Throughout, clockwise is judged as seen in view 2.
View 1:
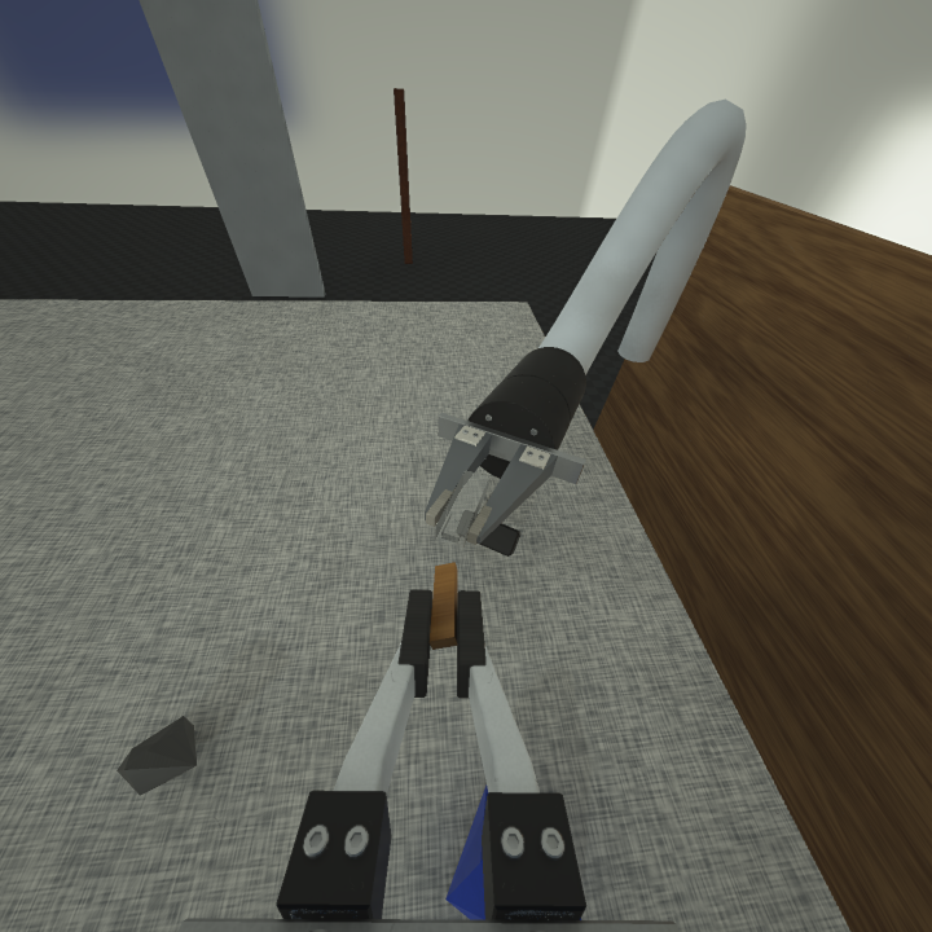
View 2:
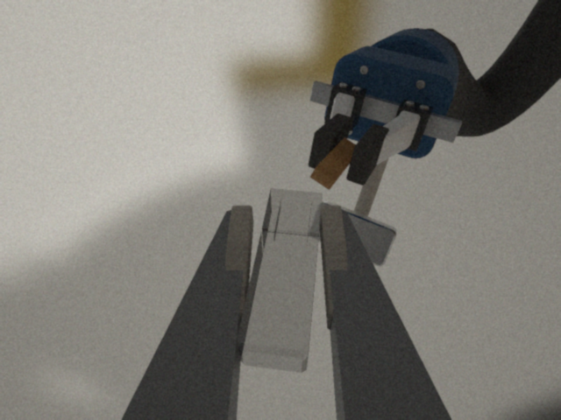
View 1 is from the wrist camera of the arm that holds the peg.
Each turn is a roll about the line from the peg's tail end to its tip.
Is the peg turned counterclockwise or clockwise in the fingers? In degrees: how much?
16 degrees clockwise
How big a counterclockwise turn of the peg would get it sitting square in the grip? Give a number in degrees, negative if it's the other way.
16
